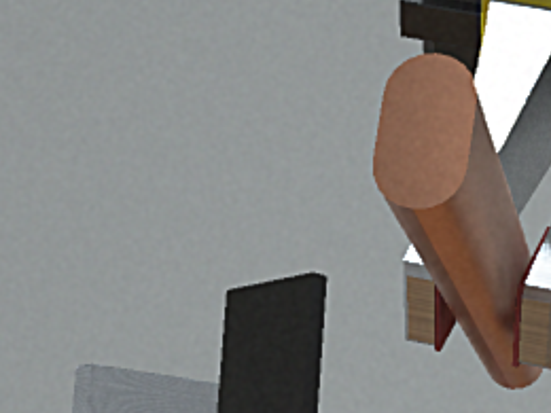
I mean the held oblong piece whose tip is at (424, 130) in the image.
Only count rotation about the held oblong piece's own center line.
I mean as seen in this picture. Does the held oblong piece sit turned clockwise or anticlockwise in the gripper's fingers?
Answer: Anticlockwise
